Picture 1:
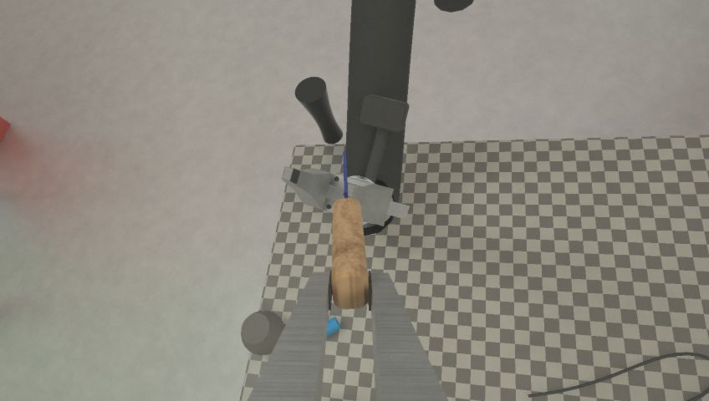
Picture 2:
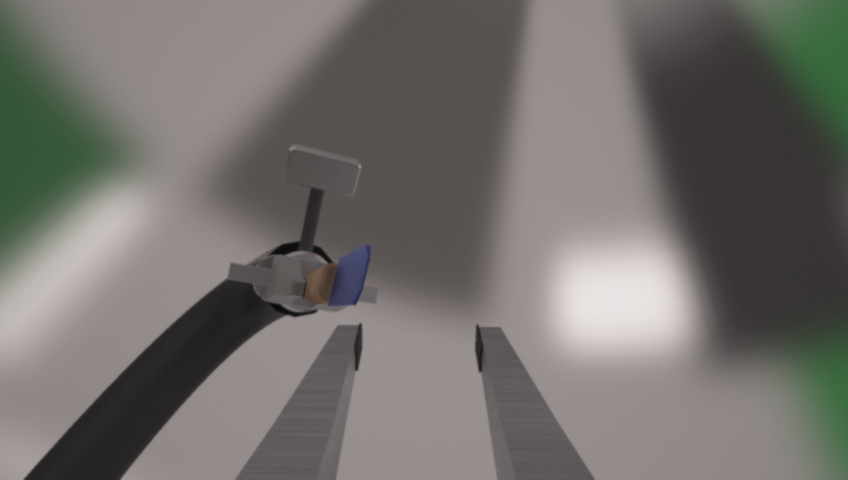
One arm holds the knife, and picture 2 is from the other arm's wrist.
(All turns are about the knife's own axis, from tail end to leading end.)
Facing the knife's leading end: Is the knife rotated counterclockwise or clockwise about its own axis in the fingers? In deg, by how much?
Clockwise, 4 degrees

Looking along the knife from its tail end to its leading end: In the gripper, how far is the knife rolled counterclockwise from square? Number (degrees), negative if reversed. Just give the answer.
4

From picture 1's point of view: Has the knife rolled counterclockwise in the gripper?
Yes
